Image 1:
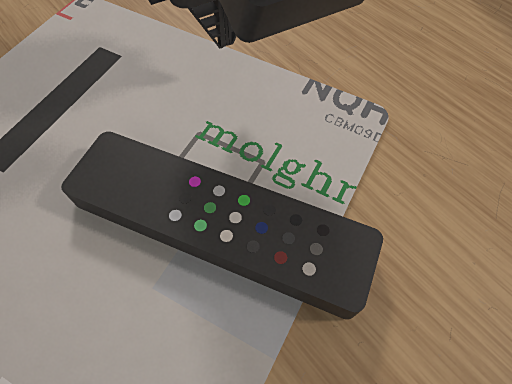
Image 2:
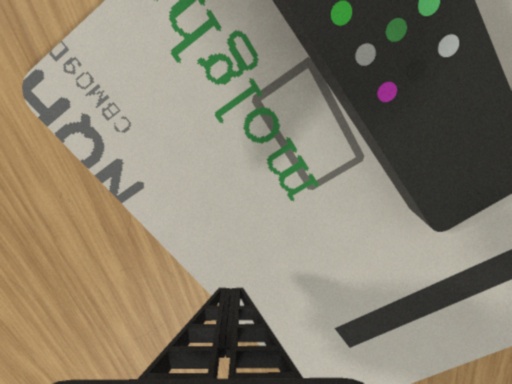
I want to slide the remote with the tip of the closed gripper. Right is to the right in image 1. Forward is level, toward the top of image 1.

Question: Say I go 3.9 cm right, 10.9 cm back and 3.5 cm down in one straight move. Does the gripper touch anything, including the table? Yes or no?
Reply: Yes
